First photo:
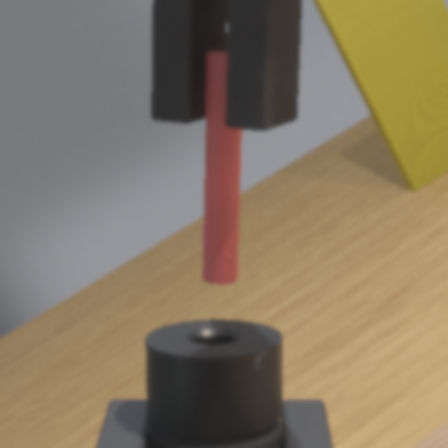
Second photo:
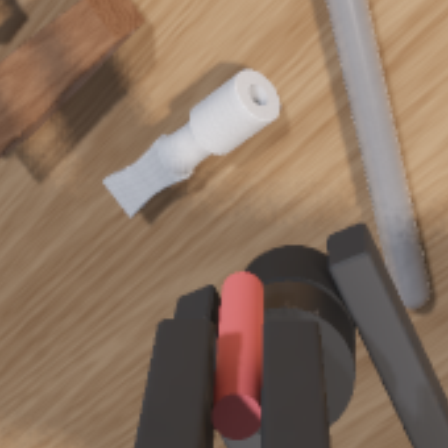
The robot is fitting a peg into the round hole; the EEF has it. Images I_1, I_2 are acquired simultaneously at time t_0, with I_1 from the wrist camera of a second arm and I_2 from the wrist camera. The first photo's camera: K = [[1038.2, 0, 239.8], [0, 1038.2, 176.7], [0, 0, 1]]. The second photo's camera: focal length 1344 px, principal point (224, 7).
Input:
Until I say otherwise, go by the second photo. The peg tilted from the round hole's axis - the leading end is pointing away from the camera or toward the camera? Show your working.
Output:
Leading end at (242, 291)
20 mm back along its center line: (238, 377)
If it were straight, that would be at (223, 365)
The difference has a component of 8.9 px away from the camera
At about 10.38 px/mm, that's 8.9 / 10.38 = 0.9 mm
Its back end leans asin(0.9 / 20) = 3° that way, so its leading end points toward the camera
So: toward

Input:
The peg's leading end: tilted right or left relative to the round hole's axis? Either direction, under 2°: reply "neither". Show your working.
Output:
Leading end at (242, 291)
20 mm back along its center line: (238, 377)
If it were straight, that would be at (223, 365)
The difference has a component of 16.8 px right
At about 10.95 px/mm, that's 16.8 / 10.95 = 1.5 mm
Its back end leans asin(1.5 / 20) = 4° that way, so its leading end points left
So: left

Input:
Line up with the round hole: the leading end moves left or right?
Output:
right

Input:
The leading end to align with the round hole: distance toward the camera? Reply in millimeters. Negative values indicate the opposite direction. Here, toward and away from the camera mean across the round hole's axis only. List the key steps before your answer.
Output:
The second photo: leading end at (242, 291), round hole at (285, 374)
The first photo: leading end at (219, 279), round hole at (214, 336)
Let g be the gap along the axis, d the offset away from the second photo's camera, and s the offset to the right in the second photo
s ≈ -6.2 mm
In the second photo it looks -7.8 mm out along the axis: 0.39 g + 0.92 d + 0.05 s = -7.8
In the first photo it looks 6.9 mm out along the axis: 0.96 g - 0.22 d - 0.16 s = 6.9
Solving: g = 3.9 mm, d = -9.8 mm
So: -9.8
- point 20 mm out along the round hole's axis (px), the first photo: (211, 157)
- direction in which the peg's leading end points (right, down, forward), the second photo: [0.03, -0.19, 0.98]
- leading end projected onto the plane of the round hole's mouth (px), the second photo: (245, 279)
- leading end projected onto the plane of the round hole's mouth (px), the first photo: (220, 310)

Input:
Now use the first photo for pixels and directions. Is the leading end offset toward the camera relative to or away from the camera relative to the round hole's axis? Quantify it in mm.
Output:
11.6 mm away

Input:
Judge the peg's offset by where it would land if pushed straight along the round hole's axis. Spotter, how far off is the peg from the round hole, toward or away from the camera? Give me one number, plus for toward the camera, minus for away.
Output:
-11.6 mm

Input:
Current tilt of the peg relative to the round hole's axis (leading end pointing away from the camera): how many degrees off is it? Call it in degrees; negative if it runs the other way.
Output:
5

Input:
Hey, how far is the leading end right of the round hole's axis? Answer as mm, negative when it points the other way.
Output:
0.7

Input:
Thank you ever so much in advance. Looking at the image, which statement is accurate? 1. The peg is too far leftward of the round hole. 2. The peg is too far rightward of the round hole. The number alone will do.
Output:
2
